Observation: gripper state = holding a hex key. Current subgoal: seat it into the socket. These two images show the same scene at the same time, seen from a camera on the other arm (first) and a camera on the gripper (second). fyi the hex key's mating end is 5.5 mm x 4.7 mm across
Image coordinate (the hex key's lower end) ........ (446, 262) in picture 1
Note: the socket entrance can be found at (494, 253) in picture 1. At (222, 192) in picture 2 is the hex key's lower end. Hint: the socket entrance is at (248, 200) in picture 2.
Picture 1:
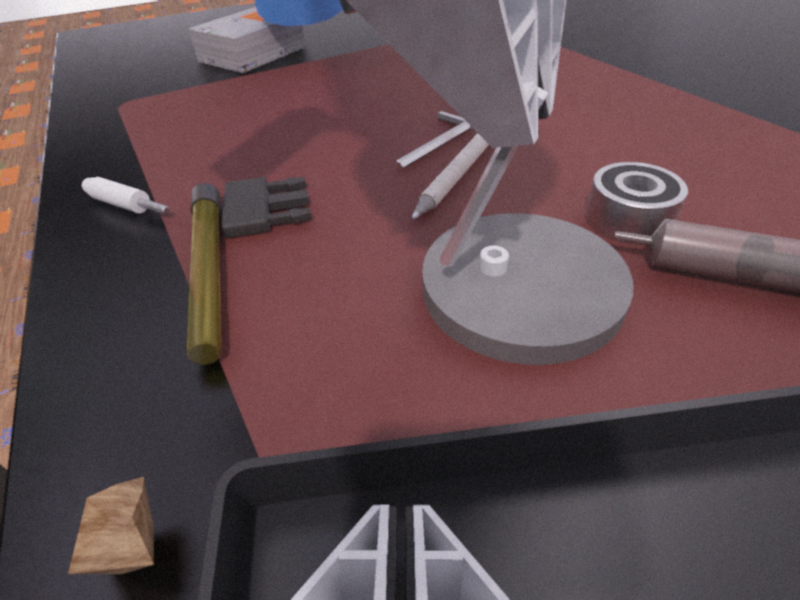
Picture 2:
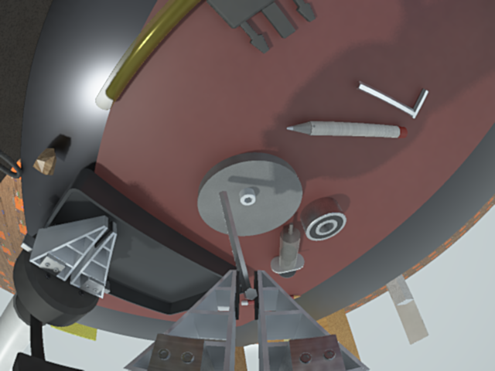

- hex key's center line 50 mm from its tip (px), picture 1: (513, 135)
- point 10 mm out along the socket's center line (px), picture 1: (497, 231)
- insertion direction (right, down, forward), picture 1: [0.04, 0.72, 0.69]
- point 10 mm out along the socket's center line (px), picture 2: (250, 211)
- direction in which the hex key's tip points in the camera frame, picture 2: [-0.25, -0.86, 0.45]
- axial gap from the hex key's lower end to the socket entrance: 0.0037 m
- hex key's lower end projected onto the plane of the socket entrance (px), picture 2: (222, 188)
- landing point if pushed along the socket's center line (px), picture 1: (446, 270)
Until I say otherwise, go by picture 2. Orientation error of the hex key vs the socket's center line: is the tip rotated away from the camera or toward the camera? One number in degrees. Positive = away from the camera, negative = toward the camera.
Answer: -20
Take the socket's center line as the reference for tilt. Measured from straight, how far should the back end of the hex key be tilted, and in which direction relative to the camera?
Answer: 20°, toward the camera
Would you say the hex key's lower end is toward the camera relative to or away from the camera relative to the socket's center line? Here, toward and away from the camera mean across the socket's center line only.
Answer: toward
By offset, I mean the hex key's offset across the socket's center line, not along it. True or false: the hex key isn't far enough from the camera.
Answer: True
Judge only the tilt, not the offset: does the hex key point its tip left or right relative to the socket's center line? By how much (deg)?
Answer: left, 6°
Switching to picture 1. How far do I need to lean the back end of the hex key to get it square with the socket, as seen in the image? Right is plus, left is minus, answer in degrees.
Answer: -21°
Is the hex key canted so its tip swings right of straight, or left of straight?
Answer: Left
